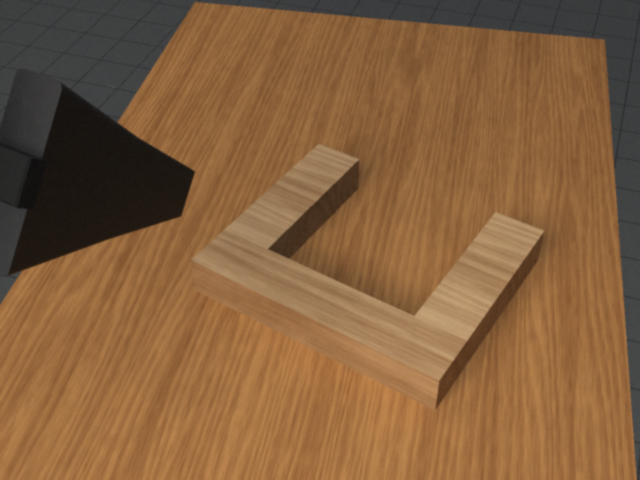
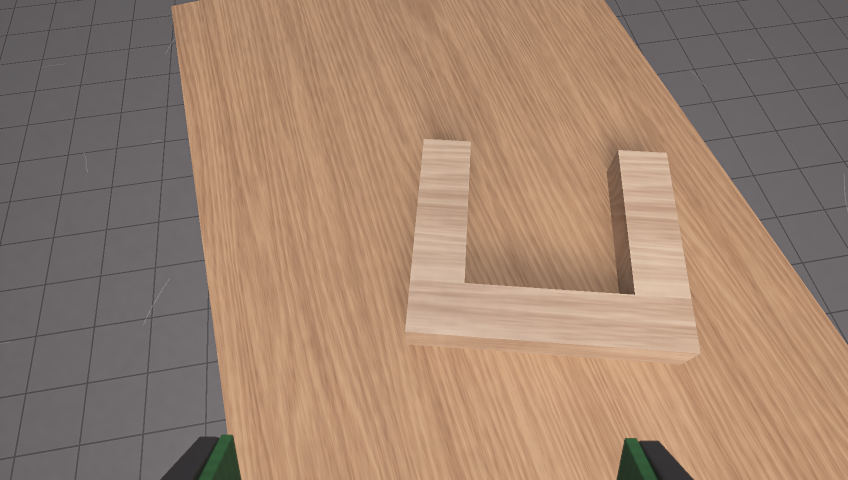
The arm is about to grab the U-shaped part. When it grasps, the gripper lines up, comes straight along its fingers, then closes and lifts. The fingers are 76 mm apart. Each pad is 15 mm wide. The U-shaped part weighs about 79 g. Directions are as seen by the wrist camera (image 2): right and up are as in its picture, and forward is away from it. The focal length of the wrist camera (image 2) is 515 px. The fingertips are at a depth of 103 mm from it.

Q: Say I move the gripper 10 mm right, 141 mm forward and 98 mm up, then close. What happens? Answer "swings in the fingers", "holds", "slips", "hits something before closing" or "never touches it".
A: never touches it

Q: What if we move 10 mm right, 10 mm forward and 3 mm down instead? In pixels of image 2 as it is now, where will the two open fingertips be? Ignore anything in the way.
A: [302, 453] and [648, 456]

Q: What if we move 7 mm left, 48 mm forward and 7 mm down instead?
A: [272, 414] and [532, 416]
